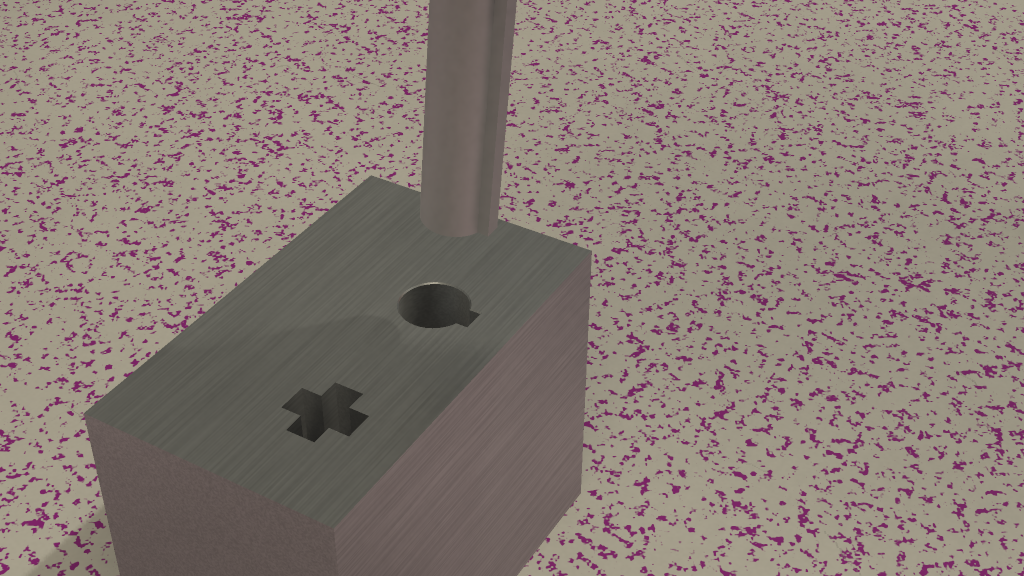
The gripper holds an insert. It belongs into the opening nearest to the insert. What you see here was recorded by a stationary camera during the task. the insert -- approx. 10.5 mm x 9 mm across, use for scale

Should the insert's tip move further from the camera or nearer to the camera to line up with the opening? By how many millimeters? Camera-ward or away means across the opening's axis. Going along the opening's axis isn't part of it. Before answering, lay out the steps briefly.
Leading end at (454, 215), opening at (434, 304)
Gap along the axis ≈ 18.0 mm
Pushed straight in, it lands at (456, 321)
Its miss has a component of 17.9 px nearer to the camera
Scale that way ≈ 4.44 px/mm
Offset = 17.9 / 4.44 = 4.0 mm
Answer: 4.0 mm further
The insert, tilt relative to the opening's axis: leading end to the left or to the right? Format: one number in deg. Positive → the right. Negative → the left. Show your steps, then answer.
Leading end at (454, 215)
20 mm back along its center line: (462, 87)
If it were straight, that would be at (451, 83)
The difference has a component of 10.8 px to the right
At about 8.09 px/mm, that's 10.8 / 8.09 = 1.3 mm
Its tail end leans asin(1.3 / 20) = 4° that way, so its leading end points to the left
Answer: -4
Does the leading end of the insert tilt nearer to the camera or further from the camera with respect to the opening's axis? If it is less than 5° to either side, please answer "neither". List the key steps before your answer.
Leading end at (454, 215)
20 mm back along its center line: (462, 87)
If it were straight, that would be at (451, 83)
The difference has a component of 4.2 px nearer to the camera
At about 4.07 px/mm, that's 4.2 / 4.07 = 1.0 mm
Its tail end leans asin(1.0 / 20) = 3° that way, so its leading end points further from the camera
Answer: neither
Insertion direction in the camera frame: [0.00, 0.80, 0.61]
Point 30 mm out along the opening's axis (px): (428, 122)
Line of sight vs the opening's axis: 52°
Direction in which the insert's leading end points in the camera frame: [-0.07, 0.76, 0.64]
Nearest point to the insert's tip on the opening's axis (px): (430, 199)
